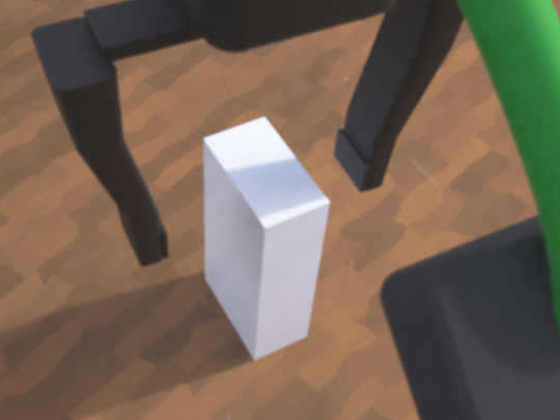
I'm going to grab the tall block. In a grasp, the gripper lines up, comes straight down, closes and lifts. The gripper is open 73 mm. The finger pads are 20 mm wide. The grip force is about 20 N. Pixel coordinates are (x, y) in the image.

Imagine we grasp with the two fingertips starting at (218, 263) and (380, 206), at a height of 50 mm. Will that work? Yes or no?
Yes
